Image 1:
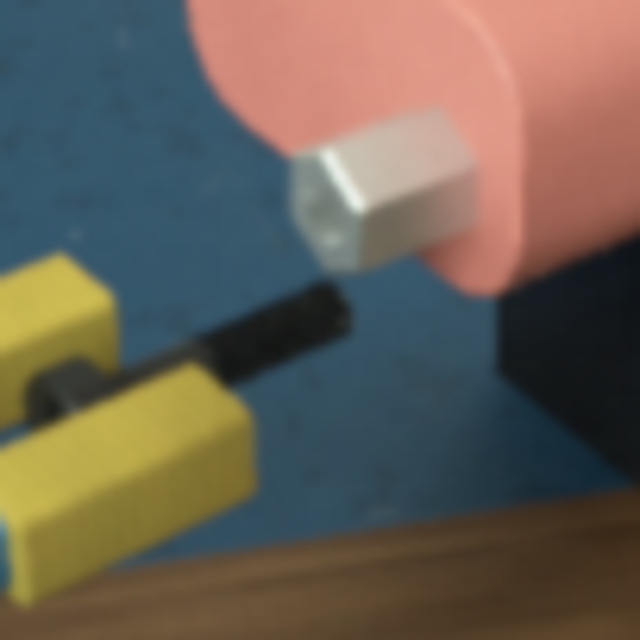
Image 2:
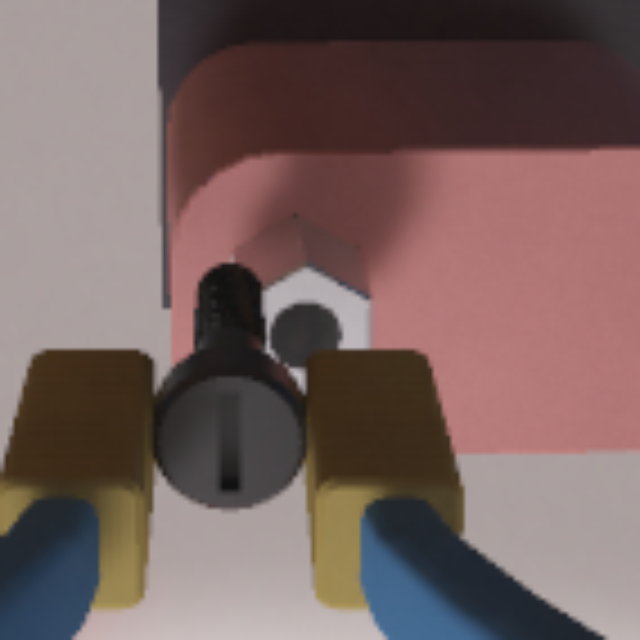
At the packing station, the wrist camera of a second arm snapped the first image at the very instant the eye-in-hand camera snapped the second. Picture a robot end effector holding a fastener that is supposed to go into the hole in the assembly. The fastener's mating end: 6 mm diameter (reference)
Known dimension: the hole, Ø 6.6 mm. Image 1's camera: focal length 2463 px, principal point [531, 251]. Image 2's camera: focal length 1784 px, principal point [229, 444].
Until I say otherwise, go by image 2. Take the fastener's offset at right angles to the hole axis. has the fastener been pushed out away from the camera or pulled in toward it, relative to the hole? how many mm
pulled in toward the camera, 6.5 mm

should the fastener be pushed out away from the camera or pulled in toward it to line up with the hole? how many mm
pushed out away from the camera, 6.5 mm

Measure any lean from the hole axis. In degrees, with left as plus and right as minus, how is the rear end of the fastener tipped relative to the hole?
+2.3°

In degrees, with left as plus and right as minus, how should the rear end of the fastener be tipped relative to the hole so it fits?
-2.3°
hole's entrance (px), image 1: [324, 213]
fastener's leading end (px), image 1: [336, 306]
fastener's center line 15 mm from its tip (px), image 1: [204, 366]
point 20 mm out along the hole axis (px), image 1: [141, 284]
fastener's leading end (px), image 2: [229, 293]
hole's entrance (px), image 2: [305, 335]
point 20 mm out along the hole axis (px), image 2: [325, 428]
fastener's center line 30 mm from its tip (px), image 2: [229, 438]
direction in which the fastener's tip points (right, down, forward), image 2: [0.00, -0.42, 0.91]
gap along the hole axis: 3.4 mm
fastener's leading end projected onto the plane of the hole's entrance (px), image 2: [228, 280]
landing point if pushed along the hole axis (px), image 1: [366, 294]
